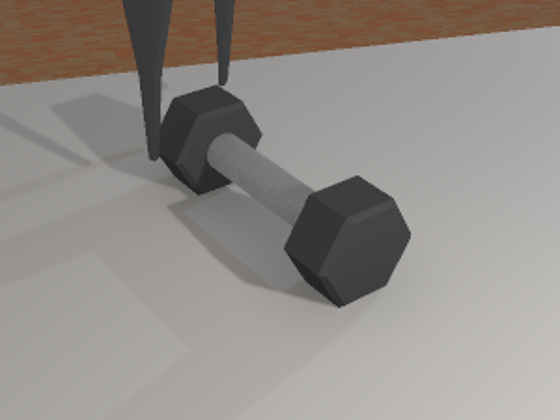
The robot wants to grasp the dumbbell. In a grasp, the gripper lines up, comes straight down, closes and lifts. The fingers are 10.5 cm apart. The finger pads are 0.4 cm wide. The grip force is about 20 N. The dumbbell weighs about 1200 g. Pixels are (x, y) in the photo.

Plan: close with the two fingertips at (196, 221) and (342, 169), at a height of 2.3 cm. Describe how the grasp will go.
It's held firmly, and lifts cleanly.
